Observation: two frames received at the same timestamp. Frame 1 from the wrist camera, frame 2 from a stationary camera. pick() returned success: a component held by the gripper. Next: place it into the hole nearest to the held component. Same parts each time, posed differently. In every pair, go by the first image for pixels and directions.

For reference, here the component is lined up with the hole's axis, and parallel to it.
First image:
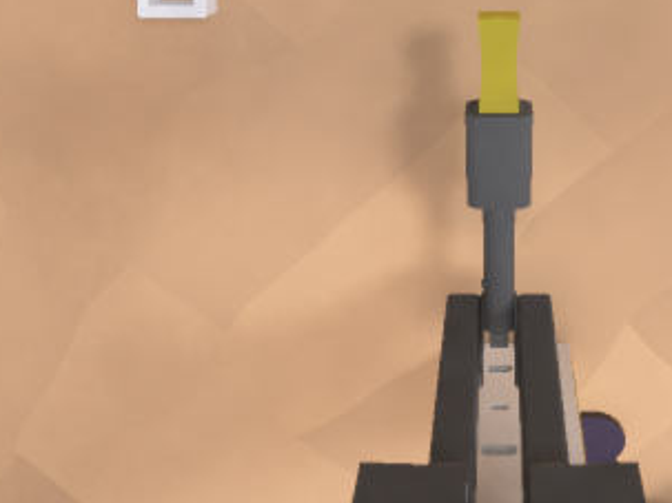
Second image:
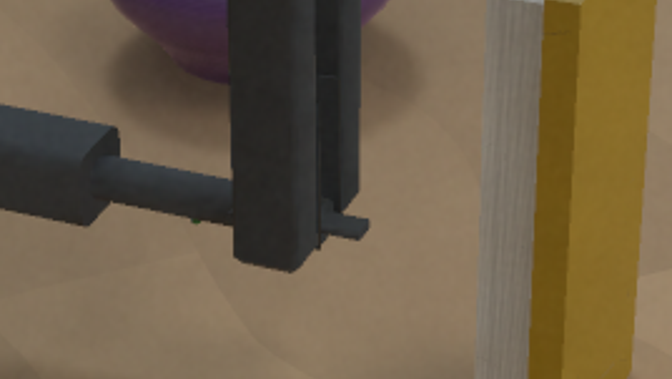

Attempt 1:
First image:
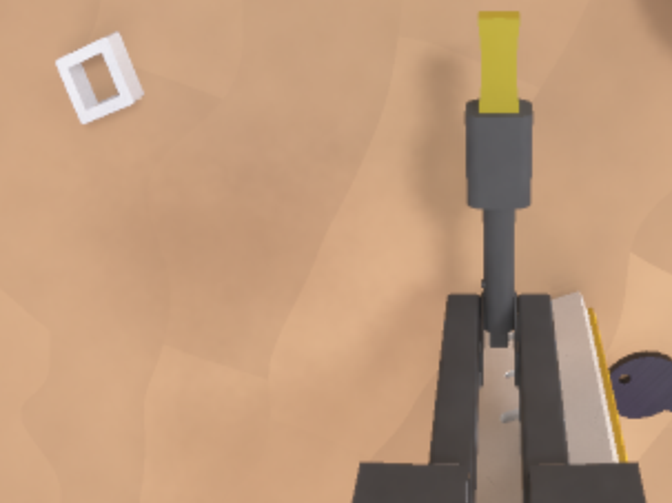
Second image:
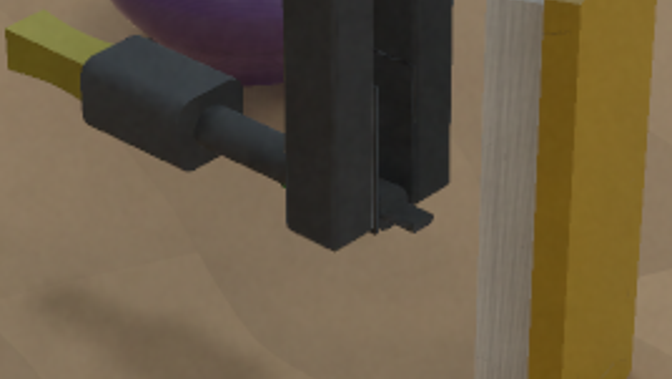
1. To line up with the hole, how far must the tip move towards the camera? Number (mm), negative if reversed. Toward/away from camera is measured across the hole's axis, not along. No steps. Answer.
-3
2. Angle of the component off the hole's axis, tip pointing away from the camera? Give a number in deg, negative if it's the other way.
6
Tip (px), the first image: [499, 346]
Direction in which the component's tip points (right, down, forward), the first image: [0.00, 0.90, 0.43]

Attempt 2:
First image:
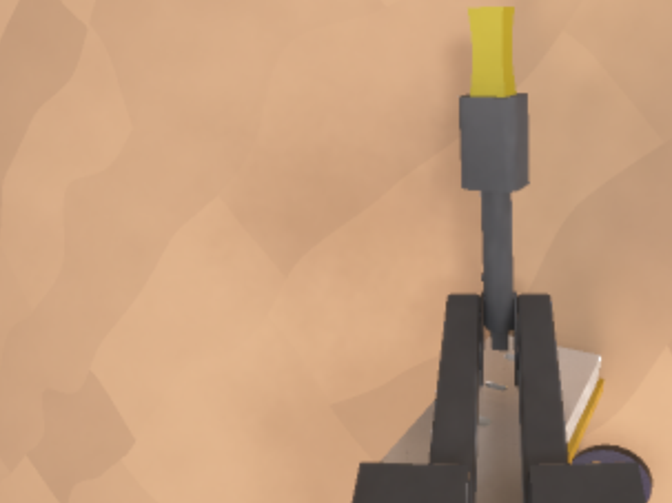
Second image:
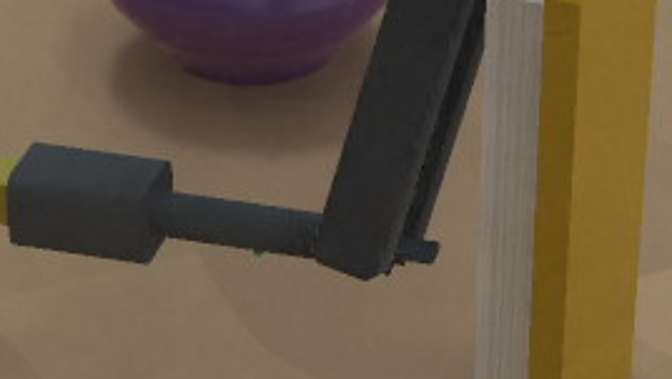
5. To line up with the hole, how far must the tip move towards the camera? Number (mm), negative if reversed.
1
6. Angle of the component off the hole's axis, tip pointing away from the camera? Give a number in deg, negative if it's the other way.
-2
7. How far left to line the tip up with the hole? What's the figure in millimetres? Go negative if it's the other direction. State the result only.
0
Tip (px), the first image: [500, 349]
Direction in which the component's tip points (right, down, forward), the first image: [0.02, 0.97, 0.24]
